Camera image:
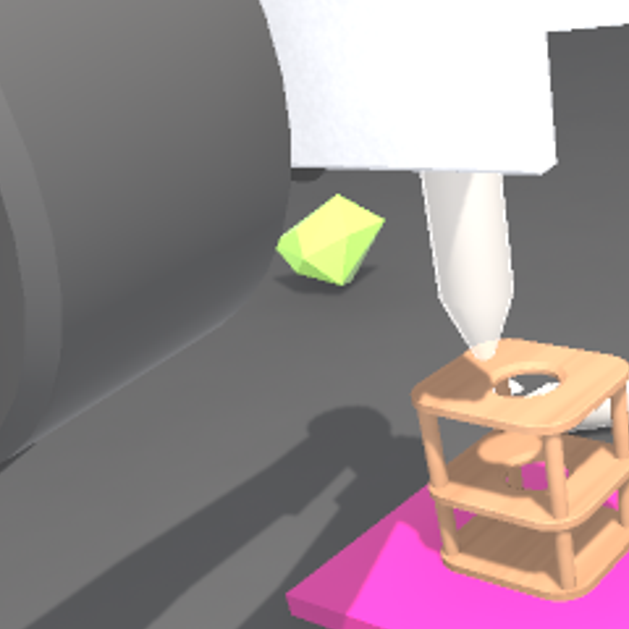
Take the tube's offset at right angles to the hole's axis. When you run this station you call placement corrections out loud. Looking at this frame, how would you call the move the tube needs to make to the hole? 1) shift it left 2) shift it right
2

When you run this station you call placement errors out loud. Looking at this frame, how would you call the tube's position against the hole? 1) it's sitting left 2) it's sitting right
1

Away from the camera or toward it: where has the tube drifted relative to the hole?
Toward it

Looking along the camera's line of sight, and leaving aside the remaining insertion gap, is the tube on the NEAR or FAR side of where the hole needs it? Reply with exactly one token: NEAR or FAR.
NEAR
